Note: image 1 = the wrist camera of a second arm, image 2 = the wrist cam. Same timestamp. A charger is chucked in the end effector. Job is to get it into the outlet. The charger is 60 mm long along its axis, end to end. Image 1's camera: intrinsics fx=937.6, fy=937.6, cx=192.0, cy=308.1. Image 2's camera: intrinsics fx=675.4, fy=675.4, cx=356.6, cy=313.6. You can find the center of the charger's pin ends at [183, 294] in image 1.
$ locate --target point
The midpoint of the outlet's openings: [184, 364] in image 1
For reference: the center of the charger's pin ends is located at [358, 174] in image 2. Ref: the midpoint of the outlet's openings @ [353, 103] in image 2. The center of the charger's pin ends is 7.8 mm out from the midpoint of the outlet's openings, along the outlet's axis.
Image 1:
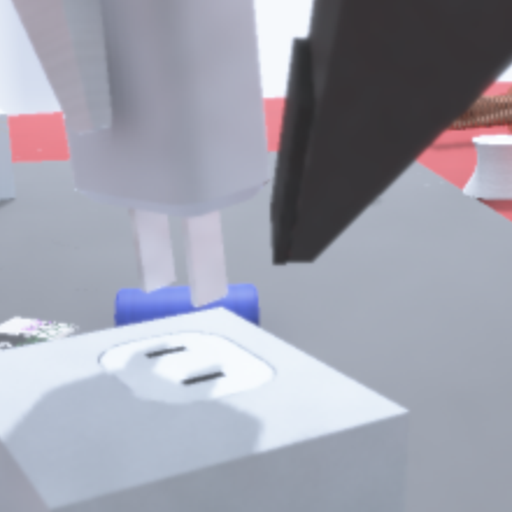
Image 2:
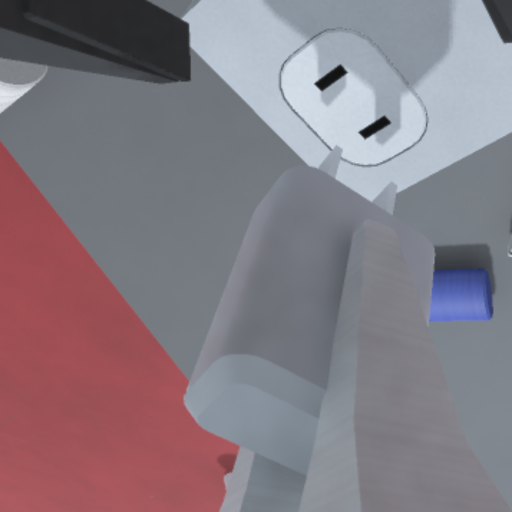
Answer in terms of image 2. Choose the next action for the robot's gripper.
Tilt the charger's rear end 3 deg to the left and 4 deg away from the viewer, pivoting on its leading end. Twist it 15 deg clockwise, as seen from its rear end. Move the charger 5.3 mm to the left and 9.2 mm toward the viewer. Then slide it straight in.
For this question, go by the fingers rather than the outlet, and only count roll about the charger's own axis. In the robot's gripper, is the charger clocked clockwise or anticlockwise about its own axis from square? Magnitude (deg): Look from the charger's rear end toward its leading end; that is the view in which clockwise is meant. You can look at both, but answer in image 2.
Clockwise, 2 deg
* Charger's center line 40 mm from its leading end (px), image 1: [150, 35]
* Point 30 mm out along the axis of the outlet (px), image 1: [175, 167]
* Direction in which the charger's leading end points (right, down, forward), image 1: [0.12, 0.93, 0.34]
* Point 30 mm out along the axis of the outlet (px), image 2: [314, 208]
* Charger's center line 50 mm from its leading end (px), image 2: [310, 383]
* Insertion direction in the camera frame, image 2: [0.20, -0.76, 0.62]
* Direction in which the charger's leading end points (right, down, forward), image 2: [0.14, -0.73, 0.67]
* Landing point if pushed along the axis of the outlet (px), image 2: [366, 150]
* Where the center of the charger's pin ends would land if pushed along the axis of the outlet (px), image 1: [185, 340]
